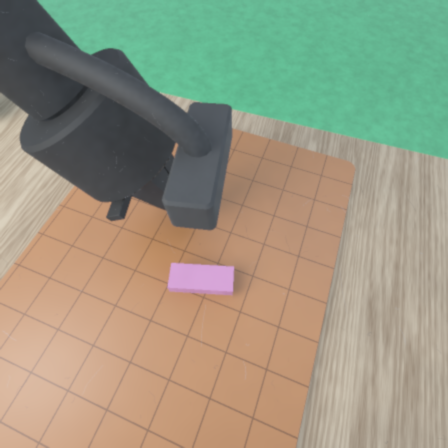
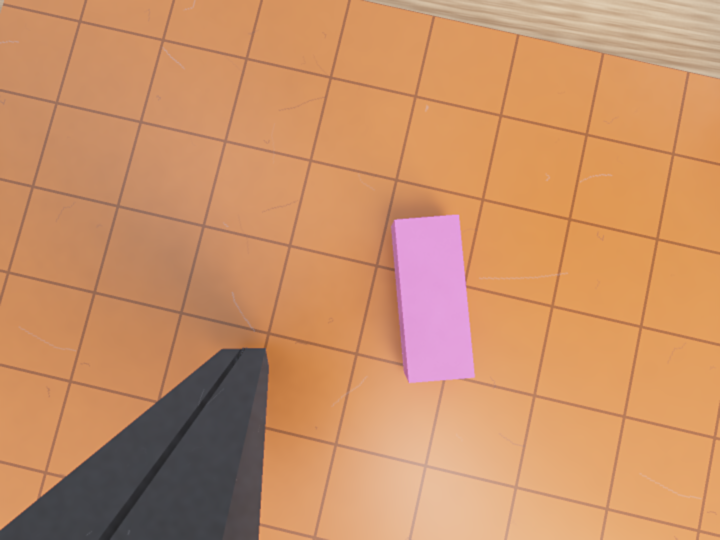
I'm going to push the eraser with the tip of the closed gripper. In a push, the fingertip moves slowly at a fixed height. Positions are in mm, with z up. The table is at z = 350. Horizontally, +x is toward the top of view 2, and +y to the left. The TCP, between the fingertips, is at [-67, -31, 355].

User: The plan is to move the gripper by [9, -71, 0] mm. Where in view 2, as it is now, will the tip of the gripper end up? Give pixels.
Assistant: [448, 329]

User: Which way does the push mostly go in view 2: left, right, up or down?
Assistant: right

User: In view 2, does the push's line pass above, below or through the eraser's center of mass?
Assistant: Below it

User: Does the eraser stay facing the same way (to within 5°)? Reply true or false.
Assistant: false
